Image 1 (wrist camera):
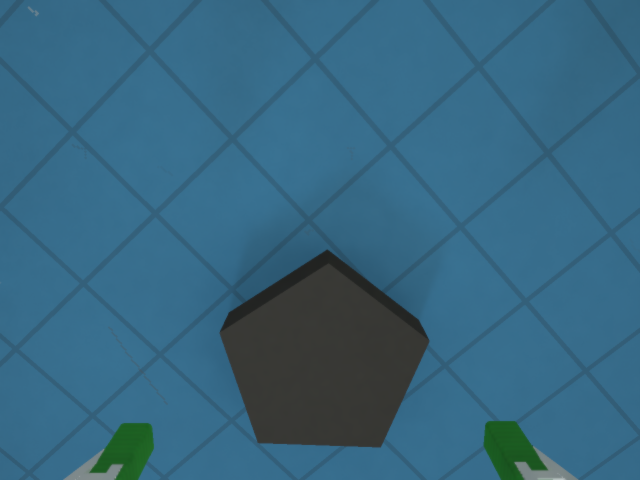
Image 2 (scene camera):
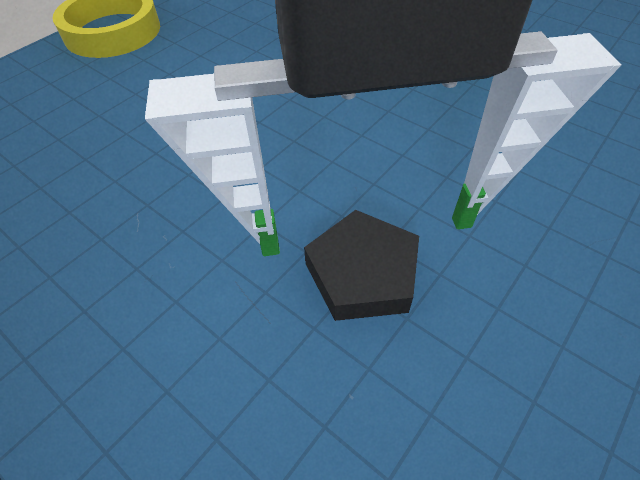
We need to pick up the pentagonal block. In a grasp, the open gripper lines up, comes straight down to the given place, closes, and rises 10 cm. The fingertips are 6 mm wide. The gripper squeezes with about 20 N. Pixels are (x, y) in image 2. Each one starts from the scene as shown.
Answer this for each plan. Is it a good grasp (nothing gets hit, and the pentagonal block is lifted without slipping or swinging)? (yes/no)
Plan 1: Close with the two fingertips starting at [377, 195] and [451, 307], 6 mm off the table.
no
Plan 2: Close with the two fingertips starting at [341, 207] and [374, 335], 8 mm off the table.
yes
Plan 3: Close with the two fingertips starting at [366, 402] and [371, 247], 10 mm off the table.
no
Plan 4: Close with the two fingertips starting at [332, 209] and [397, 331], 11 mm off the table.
yes
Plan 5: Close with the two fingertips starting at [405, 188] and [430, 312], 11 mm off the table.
no
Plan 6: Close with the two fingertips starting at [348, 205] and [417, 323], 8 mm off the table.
yes
